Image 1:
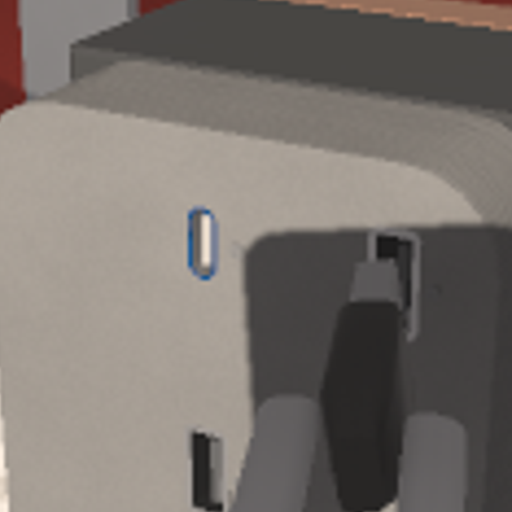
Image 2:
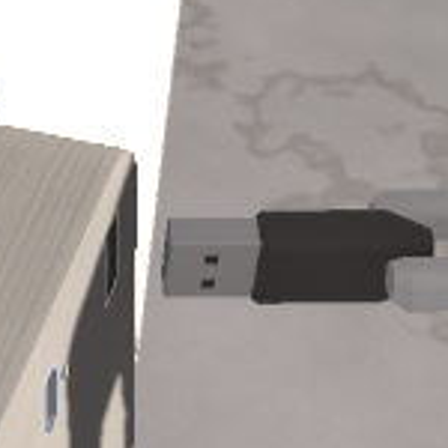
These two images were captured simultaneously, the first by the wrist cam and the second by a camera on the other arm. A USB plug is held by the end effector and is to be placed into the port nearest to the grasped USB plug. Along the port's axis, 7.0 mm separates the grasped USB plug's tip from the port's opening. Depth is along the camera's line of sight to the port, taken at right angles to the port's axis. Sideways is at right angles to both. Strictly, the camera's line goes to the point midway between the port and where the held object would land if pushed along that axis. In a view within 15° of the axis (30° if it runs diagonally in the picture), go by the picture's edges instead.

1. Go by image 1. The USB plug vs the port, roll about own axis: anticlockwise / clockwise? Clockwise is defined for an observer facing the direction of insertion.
anticlockwise
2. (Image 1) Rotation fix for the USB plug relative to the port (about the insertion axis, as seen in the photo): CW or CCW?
CW
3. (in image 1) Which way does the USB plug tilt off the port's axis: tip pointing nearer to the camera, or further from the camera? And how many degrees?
further, 12°
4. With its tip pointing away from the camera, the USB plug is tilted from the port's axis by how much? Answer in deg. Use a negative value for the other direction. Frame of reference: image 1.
+12
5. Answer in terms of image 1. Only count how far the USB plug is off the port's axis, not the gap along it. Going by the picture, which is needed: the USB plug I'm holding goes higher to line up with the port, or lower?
higher
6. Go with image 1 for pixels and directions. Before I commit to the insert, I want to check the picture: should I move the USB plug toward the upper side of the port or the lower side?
Move it toward the upper side in the picture.
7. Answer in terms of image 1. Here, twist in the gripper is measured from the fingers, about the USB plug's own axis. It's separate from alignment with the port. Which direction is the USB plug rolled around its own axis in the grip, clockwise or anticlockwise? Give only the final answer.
anticlockwise
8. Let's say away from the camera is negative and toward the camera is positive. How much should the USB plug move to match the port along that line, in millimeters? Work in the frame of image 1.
-1.4 mm
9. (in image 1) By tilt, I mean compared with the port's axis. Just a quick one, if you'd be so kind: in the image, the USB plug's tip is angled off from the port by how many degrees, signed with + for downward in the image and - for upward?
-17°
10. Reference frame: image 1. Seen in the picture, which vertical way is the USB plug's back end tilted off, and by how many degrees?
Down, 17°
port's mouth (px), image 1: (393, 283)
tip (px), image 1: (383, 306)
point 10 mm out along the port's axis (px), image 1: (358, 315)
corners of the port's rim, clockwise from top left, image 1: (376, 232), (413, 240), (409, 333), (373, 325)
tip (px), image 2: (165, 258)
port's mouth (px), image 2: (111, 258)
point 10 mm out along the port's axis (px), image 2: (183, 273)
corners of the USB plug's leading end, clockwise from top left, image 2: (167, 217), (170, 244), (163, 298), (161, 271)
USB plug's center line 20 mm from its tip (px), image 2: (314, 257)
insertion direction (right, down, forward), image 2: [-0.94, -0.17, 0.29]
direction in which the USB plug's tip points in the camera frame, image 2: [-1.00, 0.01, 0.00]
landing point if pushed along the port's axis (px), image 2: (114, 247)
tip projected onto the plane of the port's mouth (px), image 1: (407, 284)
